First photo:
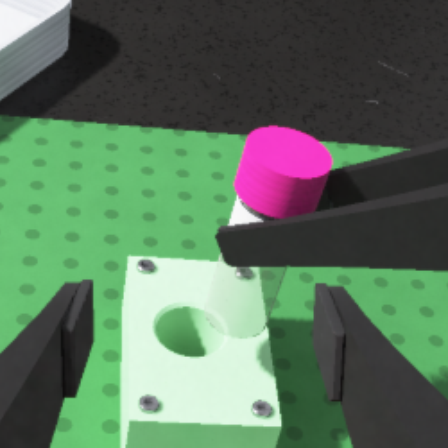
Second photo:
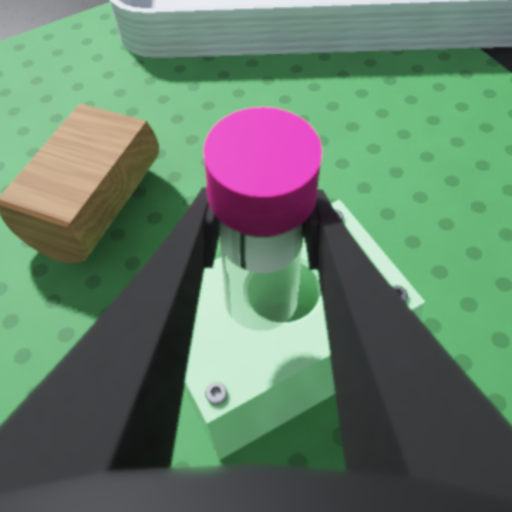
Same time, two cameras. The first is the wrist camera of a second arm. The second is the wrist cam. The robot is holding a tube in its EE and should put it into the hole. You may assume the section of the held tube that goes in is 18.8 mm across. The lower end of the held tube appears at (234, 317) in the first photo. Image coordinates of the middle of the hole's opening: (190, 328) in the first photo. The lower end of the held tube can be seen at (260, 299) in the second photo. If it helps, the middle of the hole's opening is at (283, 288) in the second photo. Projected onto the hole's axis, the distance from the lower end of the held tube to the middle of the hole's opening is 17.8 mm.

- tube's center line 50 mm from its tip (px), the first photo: (280, 178)
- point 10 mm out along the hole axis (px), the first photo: (195, 306)
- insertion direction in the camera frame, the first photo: [-0.14, 0.73, 0.67]
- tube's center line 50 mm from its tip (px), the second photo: (262, 177)
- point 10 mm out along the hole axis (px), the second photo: (282, 268)
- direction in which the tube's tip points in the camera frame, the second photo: [-0.01, 0.63, 0.78]
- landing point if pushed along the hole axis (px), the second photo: (265, 333)
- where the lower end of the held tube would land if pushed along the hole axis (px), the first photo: (225, 358)
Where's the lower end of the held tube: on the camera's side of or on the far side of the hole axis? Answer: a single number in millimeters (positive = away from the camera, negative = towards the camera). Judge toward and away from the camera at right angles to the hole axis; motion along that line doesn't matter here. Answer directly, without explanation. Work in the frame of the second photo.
-13.8
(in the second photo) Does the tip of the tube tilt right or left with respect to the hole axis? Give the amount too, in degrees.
left, 4°
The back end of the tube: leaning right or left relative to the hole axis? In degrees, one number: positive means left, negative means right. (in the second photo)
-4
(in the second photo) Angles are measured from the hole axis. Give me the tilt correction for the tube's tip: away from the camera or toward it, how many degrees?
Toward the camera, 3°
